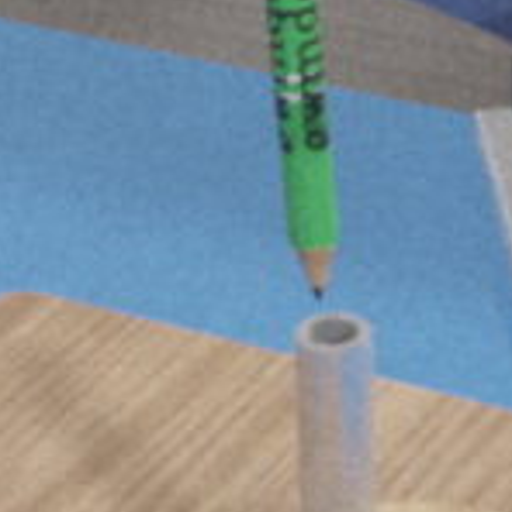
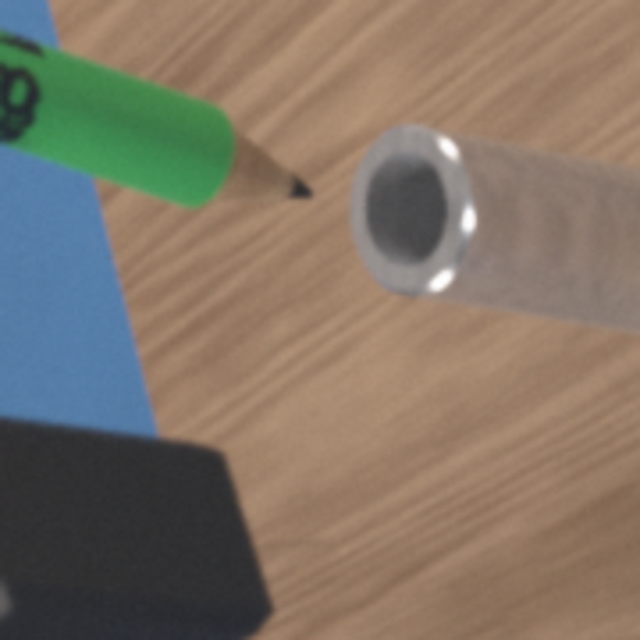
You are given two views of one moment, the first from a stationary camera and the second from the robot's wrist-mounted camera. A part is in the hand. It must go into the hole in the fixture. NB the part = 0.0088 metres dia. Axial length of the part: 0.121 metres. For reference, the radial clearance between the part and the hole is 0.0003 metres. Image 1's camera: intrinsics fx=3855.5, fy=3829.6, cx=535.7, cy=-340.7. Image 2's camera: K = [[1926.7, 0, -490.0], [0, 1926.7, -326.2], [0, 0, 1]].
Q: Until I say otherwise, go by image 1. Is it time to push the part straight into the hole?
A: No. Swing the part's tail end 4° to the right and 7° nearer to the camera, pivoting on its leading end. Shift the part 2.3 mm to the right and 1.3 mm further from the camera. Then guide it straight in.

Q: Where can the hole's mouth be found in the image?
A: (332, 331)

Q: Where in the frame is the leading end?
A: (318, 299)

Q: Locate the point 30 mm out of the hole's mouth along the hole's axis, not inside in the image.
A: (328, 181)

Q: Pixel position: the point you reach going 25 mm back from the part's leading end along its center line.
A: (306, 167)

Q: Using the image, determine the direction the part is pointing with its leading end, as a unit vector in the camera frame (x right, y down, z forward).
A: [0.07, 0.97, 0.23]

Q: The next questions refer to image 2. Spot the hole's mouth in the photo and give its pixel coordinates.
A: (405, 208)

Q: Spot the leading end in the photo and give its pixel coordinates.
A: (309, 193)

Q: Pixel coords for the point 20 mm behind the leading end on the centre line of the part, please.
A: (108, 124)

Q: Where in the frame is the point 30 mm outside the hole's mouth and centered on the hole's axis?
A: (94, 153)

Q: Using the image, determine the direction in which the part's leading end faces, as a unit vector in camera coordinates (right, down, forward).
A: [0.91, 0.34, 0.22]

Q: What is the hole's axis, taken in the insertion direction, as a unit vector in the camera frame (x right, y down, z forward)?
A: [0.94, 0.22, 0.25]

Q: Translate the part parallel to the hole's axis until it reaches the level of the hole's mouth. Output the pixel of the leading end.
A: (382, 206)

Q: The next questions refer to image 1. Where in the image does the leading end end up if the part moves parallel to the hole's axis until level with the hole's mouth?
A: (319, 335)
